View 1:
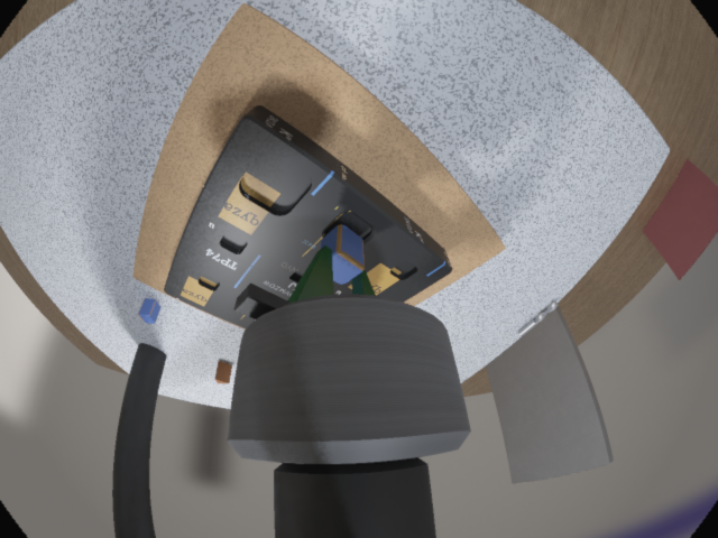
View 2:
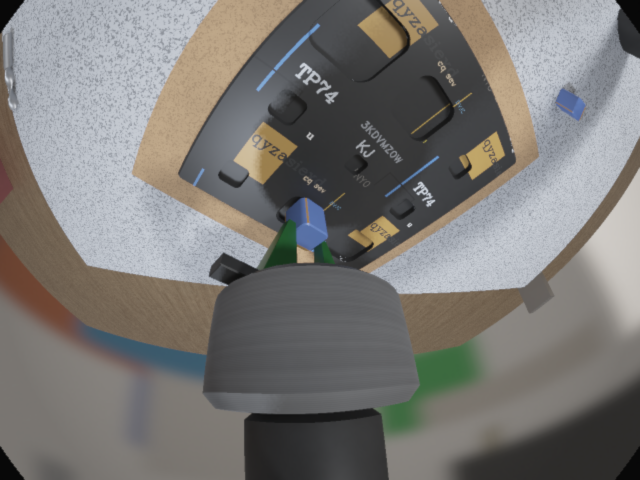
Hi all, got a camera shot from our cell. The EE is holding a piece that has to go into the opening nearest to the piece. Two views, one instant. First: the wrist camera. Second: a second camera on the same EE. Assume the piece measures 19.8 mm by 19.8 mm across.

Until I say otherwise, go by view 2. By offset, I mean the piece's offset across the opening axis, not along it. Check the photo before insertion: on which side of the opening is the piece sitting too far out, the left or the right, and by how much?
The right, 3.7 mm
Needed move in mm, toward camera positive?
-4.4 mm
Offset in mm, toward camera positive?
4.4 mm
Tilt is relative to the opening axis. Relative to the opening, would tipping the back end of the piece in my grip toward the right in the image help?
No
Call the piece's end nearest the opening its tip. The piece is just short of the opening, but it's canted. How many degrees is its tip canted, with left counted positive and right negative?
+3°
